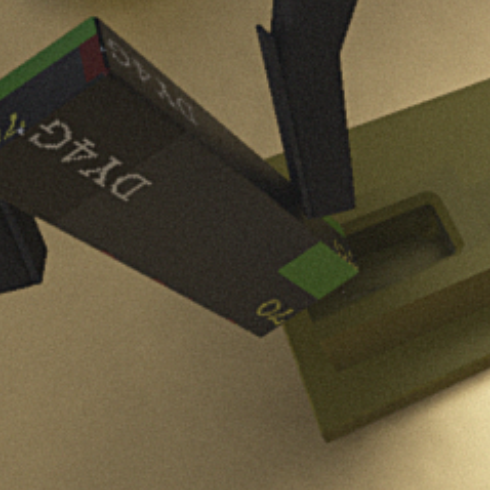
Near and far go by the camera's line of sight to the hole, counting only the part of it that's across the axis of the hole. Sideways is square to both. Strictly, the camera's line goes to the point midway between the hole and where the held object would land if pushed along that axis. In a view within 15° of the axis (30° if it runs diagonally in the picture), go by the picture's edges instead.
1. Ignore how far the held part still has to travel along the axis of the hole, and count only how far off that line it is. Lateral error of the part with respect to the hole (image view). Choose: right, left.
Left
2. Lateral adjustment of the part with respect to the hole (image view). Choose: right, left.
Right
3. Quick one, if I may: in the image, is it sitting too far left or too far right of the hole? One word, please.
left
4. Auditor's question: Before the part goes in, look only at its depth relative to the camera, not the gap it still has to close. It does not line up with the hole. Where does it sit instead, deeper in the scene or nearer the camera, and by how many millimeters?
Nearer the camera, 4.2 mm
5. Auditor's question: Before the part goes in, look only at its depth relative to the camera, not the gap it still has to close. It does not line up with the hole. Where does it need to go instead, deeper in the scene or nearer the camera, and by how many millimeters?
Deeper in the scene, 4.2 mm
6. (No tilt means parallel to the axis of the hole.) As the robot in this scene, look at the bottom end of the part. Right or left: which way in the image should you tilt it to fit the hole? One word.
left
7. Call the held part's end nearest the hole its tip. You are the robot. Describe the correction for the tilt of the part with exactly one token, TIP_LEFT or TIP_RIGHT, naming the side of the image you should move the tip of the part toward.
TIP_LEFT
